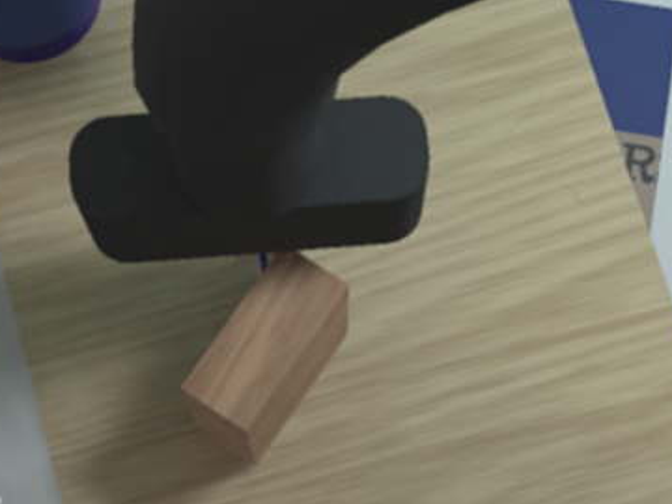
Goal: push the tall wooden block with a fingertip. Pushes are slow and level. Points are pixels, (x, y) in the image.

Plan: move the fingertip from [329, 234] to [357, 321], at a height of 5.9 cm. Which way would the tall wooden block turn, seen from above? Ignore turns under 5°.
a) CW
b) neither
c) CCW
a
